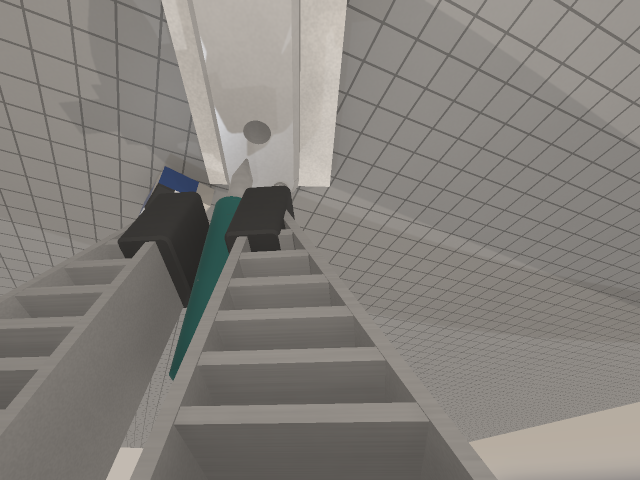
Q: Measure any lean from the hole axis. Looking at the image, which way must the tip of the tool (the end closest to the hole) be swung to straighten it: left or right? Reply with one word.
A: left

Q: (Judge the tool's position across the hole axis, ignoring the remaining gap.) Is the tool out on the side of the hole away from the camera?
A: Yes

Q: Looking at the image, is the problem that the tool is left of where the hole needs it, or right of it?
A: It's left of it.

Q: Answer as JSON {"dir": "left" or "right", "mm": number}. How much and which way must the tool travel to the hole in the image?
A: {"dir": "right", "mm": 1.5}

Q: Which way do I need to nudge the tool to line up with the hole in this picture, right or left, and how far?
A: Right, 1.5 mm
